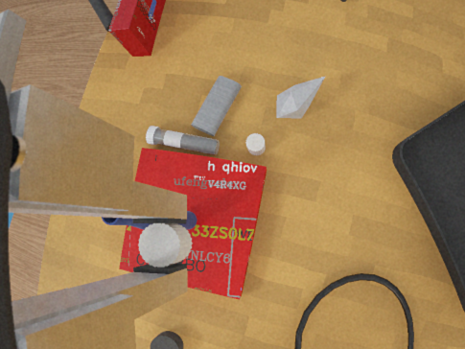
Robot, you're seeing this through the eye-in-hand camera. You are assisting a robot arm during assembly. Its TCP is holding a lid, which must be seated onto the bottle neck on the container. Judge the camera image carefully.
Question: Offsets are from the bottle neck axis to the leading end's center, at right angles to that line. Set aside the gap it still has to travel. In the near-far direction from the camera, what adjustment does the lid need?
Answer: Move it farther from the camera.
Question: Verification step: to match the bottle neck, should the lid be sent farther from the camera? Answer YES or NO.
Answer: YES
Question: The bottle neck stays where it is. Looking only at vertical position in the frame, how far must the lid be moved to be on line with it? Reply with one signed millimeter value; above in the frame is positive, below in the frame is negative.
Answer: +13 mm
